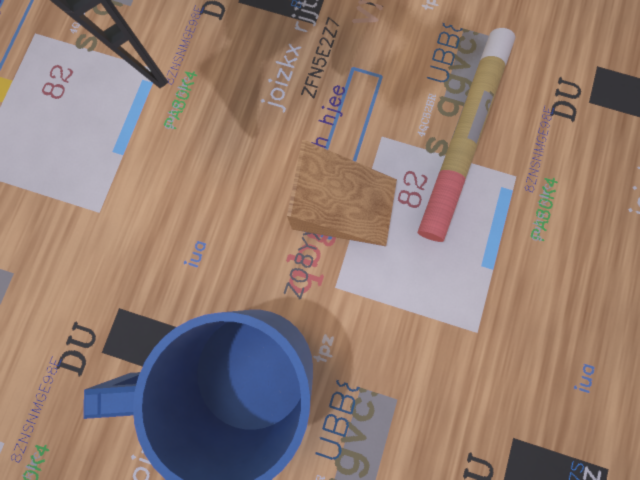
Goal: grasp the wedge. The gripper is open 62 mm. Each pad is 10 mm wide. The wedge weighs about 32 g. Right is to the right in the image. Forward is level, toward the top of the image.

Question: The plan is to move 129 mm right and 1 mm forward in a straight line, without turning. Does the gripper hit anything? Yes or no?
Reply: No
